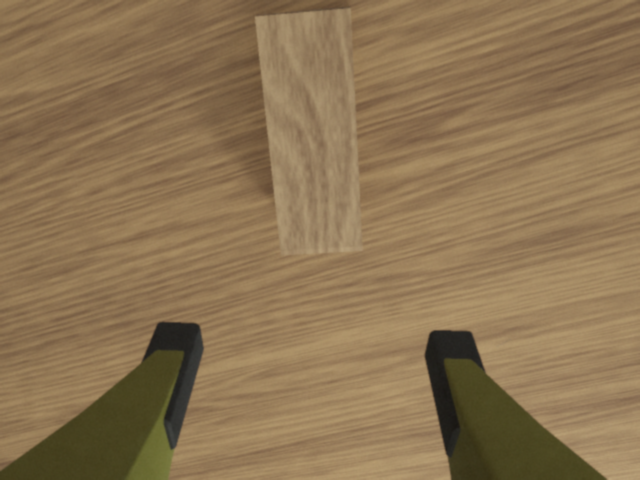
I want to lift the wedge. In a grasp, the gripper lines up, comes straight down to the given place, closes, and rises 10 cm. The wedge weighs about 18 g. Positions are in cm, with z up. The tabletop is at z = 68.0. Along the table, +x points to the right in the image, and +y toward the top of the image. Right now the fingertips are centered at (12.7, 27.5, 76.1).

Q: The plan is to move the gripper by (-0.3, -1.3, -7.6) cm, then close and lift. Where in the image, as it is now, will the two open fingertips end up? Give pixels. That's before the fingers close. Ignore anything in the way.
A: (242, 214) and (379, 218)

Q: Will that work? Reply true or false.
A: true
